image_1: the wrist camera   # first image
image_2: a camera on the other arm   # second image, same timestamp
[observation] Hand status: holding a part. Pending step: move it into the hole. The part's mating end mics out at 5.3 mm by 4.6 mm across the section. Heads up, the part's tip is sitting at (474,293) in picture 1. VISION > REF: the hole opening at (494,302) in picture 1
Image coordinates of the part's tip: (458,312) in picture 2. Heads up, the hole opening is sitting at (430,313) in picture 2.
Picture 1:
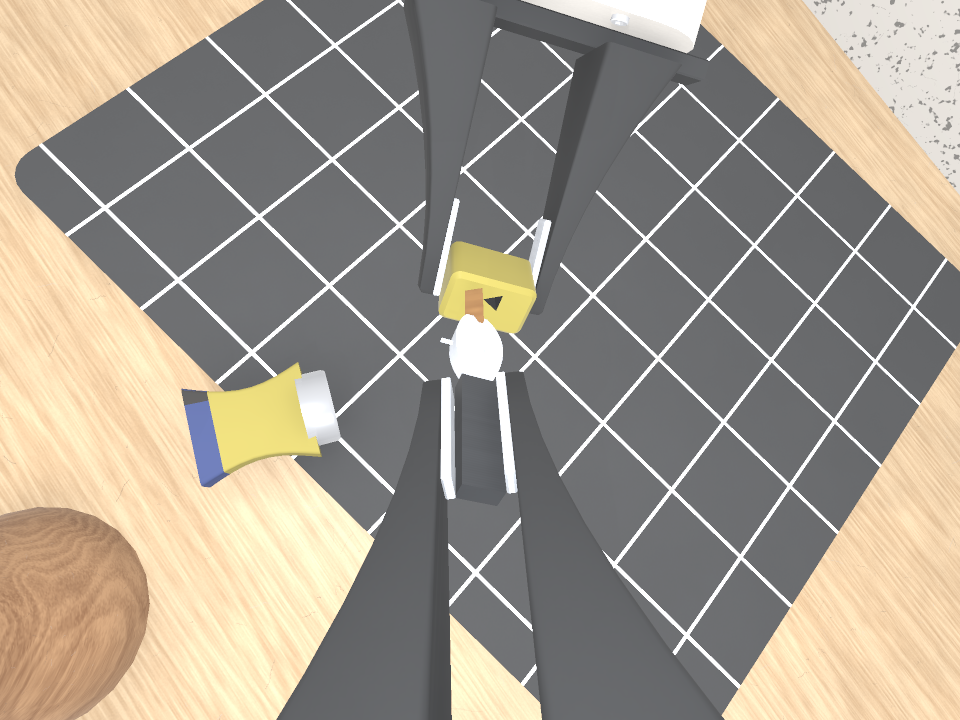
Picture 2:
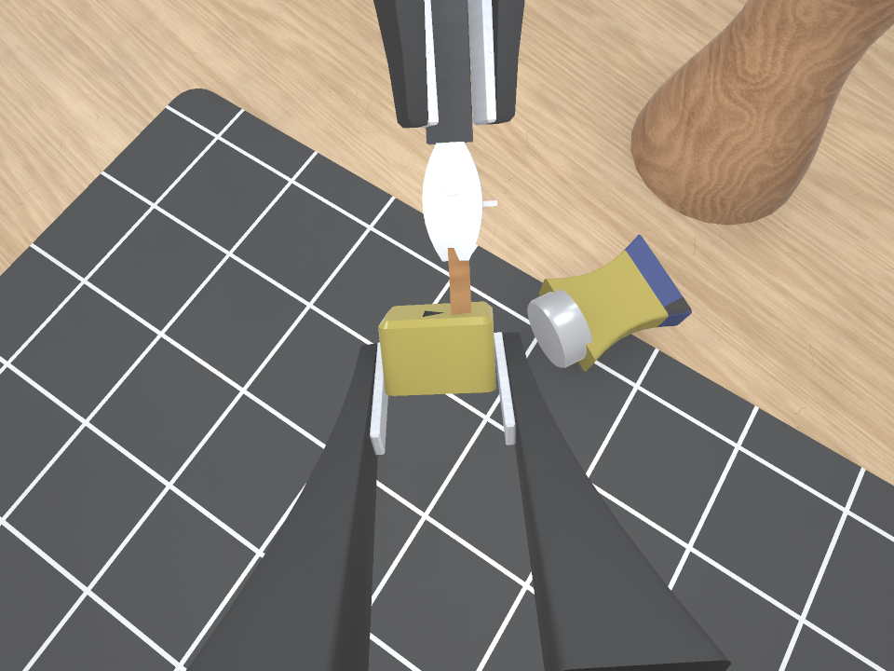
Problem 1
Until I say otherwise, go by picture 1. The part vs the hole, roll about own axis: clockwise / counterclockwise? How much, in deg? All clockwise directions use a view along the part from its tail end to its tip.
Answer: clockwise, 2°

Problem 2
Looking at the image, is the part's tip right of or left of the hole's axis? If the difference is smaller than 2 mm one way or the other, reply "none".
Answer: left

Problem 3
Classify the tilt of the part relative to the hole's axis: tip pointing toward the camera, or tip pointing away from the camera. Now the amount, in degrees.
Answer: toward, 1°

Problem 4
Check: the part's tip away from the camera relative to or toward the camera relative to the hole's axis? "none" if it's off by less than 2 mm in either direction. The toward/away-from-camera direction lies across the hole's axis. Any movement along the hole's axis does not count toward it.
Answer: toward

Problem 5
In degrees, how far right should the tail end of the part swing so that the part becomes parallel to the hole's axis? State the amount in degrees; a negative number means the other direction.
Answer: 1

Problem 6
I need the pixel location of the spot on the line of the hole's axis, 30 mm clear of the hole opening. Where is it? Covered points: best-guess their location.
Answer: (501,370)

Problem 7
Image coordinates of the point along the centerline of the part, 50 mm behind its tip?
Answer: (477,421)

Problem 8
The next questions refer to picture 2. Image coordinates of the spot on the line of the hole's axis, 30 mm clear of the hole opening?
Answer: (420,183)

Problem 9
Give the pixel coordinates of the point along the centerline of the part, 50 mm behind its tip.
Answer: (447,83)

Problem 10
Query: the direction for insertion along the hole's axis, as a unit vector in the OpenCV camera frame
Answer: [0.07, 0.96, 0.28]

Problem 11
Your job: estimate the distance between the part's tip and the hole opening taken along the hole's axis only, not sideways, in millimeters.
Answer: 0 mm

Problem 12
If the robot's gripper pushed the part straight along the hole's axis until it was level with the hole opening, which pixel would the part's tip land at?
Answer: (458,313)

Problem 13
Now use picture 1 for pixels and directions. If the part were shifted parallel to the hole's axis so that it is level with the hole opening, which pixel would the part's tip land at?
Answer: (474,292)
